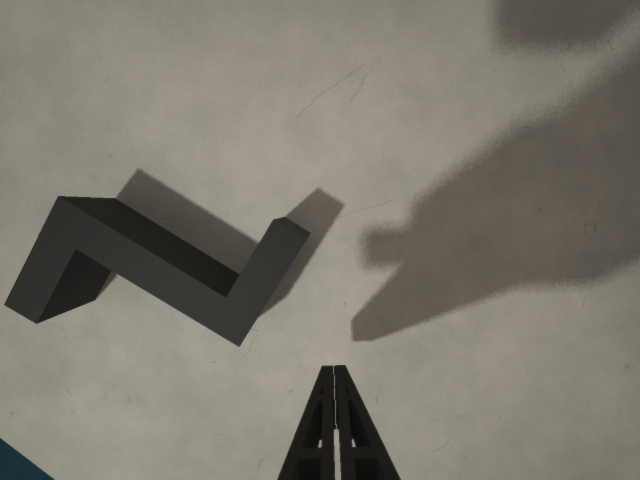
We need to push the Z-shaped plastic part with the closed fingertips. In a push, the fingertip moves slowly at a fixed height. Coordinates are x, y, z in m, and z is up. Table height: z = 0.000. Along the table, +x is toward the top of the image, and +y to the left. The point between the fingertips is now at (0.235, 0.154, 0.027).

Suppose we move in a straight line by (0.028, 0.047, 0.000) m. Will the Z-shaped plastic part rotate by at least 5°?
No.

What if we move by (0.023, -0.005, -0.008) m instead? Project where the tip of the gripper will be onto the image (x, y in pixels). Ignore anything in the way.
(345, 320)

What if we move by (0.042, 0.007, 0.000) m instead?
(319, 284)
